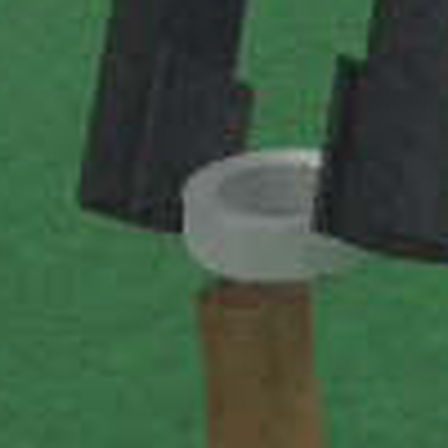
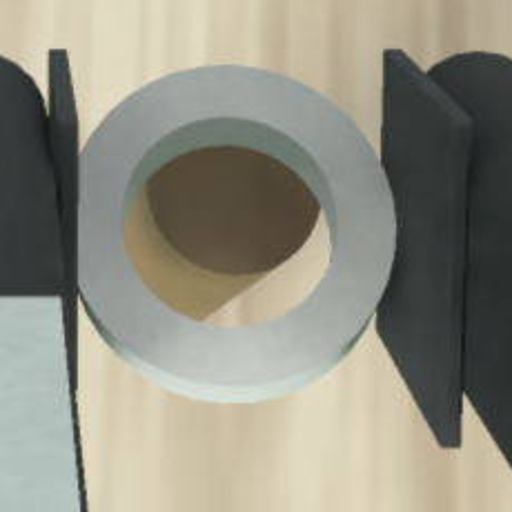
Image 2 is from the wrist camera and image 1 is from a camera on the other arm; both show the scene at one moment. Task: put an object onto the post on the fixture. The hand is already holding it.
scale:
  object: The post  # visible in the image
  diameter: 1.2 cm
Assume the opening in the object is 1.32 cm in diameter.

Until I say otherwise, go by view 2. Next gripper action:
Tilt the object's upper end 5 deg to the right and 8 deg toward the bottom of the picture, pivoting on its bottom. Move the object 1.3 mm to the right and 4.4 mm toward the top of the picture. Then push it straight on.
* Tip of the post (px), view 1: (252, 290)
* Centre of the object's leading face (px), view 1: (281, 237)
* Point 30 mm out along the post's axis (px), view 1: (232, 7)
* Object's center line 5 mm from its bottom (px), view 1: (278, 194)
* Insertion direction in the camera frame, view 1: [0.07, 0.98, 0.20]
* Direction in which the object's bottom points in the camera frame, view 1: [0.07, 0.93, 0.37]
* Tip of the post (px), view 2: (234, 186)
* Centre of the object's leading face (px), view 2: (226, 243)
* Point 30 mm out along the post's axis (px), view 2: (307, 99)
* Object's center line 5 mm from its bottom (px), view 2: (228, 222)
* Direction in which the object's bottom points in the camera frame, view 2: [0.09, 0.44, 0.89]
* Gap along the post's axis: 4.6 mm
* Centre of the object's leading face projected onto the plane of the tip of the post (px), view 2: (218, 251)
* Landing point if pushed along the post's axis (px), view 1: (283, 279)

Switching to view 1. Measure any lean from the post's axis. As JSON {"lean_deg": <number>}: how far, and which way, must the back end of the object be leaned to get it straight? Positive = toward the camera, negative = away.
{"lean_deg": -10}
